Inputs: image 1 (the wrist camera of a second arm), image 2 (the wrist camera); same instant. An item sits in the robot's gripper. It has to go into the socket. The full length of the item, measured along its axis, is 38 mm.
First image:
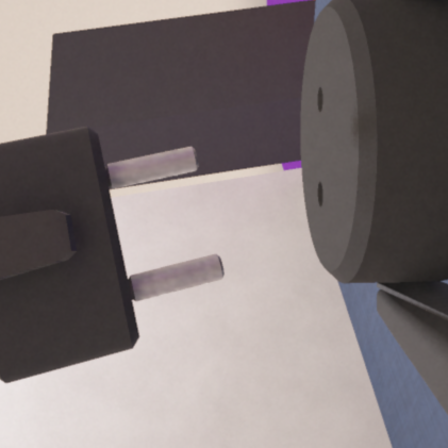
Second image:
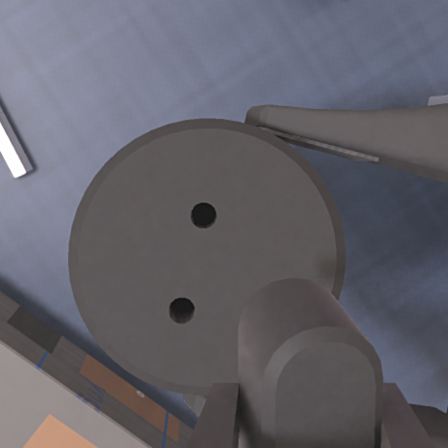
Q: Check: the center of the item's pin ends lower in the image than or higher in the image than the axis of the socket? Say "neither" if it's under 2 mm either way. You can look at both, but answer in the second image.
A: lower
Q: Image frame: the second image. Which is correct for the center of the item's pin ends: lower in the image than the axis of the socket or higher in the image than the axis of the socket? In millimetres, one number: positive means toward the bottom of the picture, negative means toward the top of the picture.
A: 13.3
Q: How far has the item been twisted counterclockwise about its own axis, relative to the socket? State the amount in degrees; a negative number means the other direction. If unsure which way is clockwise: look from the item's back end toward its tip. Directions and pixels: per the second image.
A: 14.4
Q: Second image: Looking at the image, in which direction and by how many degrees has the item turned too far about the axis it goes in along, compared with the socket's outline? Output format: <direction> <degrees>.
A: counterclockwise 14.4
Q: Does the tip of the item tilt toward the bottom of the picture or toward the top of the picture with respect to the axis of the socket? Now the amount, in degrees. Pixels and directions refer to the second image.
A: 12.7° up
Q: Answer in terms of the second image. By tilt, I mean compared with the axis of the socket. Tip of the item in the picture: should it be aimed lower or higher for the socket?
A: lower
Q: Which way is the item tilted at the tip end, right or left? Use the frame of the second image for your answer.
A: Left
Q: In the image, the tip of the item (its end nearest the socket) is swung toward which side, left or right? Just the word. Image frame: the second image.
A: left
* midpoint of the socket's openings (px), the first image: (320, 147)
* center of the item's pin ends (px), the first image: (208, 210)
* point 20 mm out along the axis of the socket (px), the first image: (220, 147)
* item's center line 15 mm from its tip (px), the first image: (121, 231)
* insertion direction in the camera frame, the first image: [1.00, -0.01, 0.06]
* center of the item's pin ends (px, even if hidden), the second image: (269, 351)
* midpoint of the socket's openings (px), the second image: (192, 262)
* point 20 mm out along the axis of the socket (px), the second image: (190, 271)
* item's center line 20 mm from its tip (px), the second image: (294, 405)
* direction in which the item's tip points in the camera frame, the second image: [-0.19, -0.19, 0.96]
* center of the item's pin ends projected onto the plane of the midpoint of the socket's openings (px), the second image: (260, 330)
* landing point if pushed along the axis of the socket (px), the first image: (339, 209)
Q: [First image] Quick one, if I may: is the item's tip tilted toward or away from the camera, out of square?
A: Away
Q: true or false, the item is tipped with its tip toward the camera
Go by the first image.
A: false
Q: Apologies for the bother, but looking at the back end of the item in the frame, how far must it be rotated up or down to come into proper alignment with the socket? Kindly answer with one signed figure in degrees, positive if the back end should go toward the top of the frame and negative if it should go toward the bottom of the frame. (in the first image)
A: +11.7°
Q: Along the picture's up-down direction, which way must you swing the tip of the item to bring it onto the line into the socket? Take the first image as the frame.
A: Downward
